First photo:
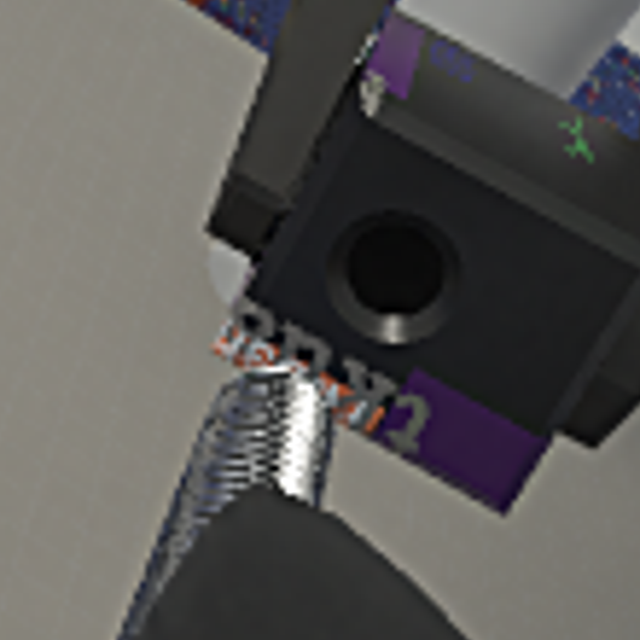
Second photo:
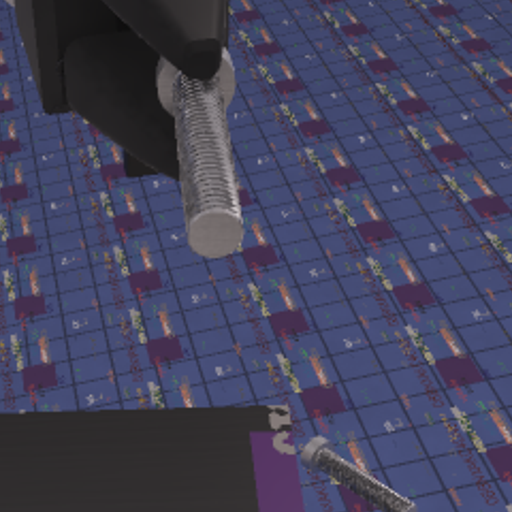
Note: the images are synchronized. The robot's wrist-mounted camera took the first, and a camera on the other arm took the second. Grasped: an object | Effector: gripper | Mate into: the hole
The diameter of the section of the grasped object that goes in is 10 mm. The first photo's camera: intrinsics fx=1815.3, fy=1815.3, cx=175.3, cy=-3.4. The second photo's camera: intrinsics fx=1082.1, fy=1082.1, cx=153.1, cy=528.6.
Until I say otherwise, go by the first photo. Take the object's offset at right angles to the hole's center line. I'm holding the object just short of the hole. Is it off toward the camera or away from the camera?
It's off toward the camera.
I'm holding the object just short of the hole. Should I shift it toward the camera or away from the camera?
I should shift it away from the camera.
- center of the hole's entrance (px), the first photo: (393, 276)
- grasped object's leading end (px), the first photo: (272, 423)
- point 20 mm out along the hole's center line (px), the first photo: (379, 343)
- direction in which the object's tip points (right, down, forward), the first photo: [0.18, -0.18, 0.97]
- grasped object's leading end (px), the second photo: (215, 235)
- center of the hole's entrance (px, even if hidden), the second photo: (183, 482)
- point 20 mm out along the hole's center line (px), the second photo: (177, 384)
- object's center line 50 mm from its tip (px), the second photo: (196, 88)
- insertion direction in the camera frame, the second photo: [0.03, 0.76, -0.65]
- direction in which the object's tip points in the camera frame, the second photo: [0.04, 0.76, -0.65]
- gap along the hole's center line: 54.0 mm
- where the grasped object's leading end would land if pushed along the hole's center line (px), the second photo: (241, 468)
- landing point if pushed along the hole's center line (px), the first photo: (339, 221)
